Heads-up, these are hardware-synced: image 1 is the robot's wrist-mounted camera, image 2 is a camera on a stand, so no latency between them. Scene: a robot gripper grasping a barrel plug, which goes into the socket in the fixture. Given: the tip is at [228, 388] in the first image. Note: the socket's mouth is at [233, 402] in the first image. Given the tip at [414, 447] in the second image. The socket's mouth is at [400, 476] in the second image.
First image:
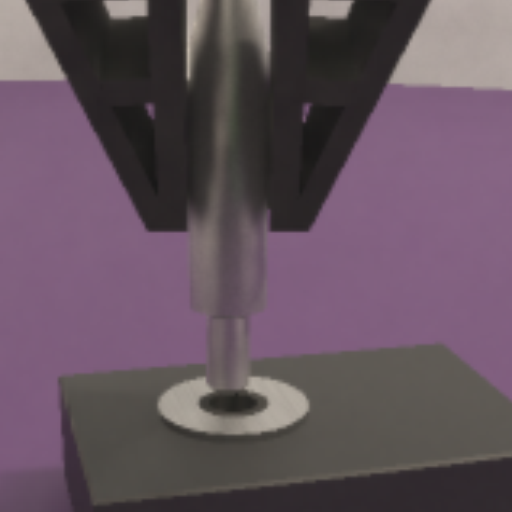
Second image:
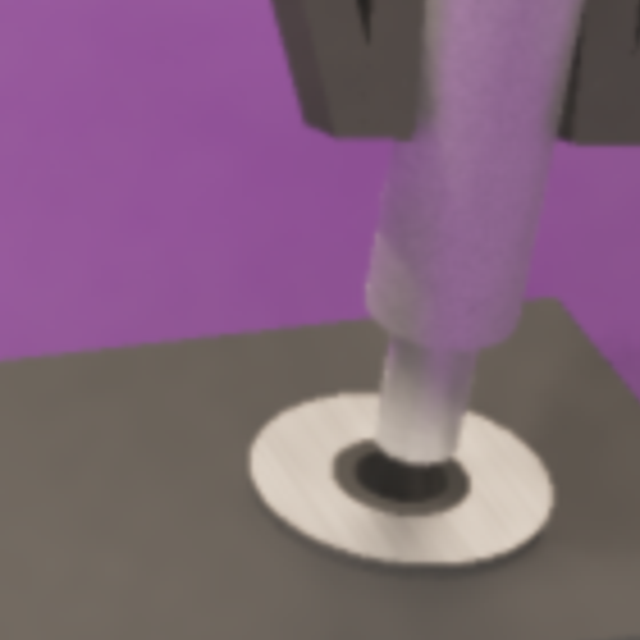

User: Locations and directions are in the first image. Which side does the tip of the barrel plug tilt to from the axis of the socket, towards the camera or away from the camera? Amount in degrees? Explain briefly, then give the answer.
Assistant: If it were straight, the barrel plug would be seen about 68° from end-on
It's seen about 70° from end-on
Its upper end leans 70 - 68 = 2° away from the camera, so its tip points towards the camera
Answer: Towards, 2 degrees
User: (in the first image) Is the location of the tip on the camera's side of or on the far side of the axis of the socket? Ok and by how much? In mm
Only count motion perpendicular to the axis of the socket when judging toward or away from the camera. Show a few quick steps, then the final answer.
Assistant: The first image: tip at [228, 388], socket at [233, 402]
The second image: tip at [414, 447], socket at [400, 476]
Let g be the gap along the axis, d the offset away from the first image's camera, and s the offset to the right in the first image
s ≈ -0.6 mm
In the first image it looks 1.8 mm out along the axis: 0.92 g + 0.39 d = 1.8
In the second image it looks 2.0 mm out along the axis: 0.84 g - 0.53 d - 0.14 s = 2.0
Solving: g = 2.1 mm, d = -0.3 mm
Answer: Camera's side, 0.3 mm
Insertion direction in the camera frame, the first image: [0.00, 0.93, 0.37]
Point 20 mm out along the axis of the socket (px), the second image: [447, 209]
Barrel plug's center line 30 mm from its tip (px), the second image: [492, 45]
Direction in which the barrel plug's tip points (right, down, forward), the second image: [-0.06, 0.78, 0.63]
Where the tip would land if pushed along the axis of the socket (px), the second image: [410, 474]
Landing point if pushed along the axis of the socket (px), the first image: [228, 403]
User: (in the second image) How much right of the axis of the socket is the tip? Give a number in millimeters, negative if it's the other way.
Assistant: 0.5
